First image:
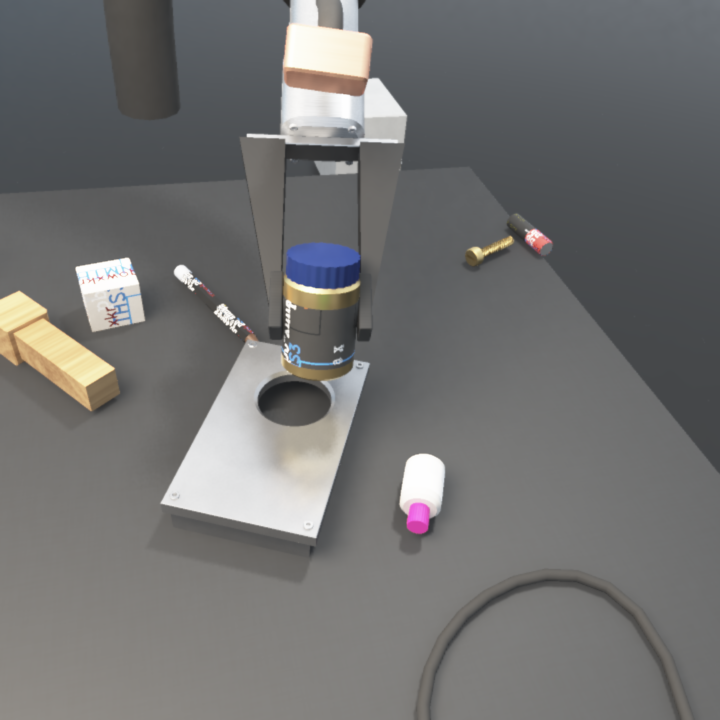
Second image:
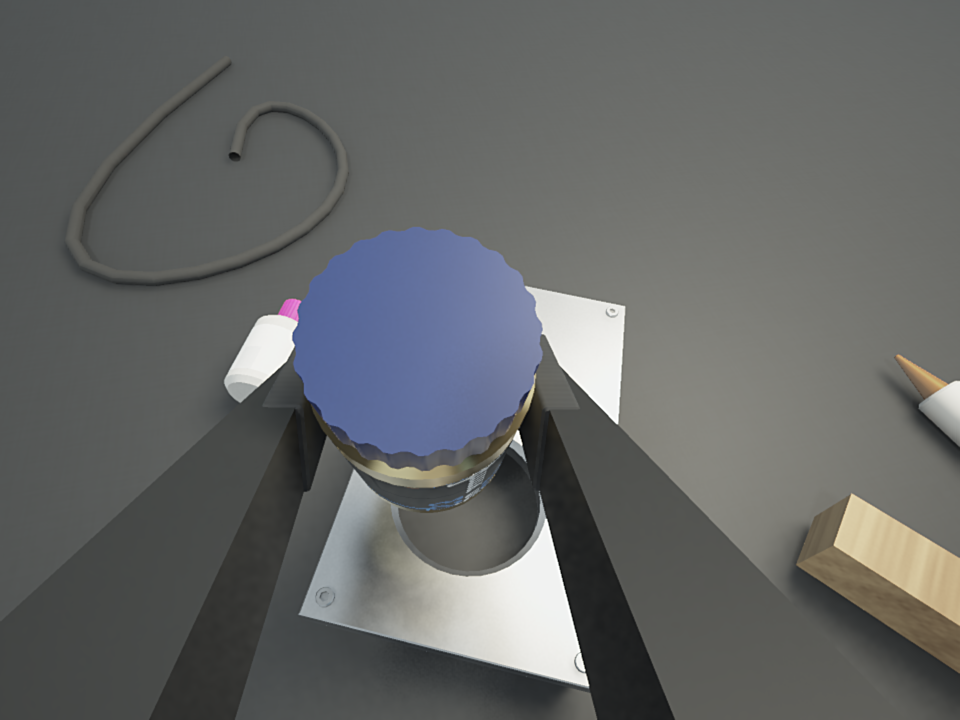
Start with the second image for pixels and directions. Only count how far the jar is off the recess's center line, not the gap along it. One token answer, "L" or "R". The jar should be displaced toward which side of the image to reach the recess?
R
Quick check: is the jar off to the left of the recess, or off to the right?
It's off to the left.
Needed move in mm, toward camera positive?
3.6 mm
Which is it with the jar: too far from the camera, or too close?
Too far from the camera, 3.6 mm.
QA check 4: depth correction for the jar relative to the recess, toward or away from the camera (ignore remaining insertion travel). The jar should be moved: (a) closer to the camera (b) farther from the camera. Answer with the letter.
a
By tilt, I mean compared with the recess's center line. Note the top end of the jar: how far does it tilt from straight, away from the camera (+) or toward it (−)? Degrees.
-14°
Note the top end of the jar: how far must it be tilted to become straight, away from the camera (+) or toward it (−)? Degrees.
14°
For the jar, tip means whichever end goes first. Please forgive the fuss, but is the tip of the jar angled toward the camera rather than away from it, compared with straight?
No
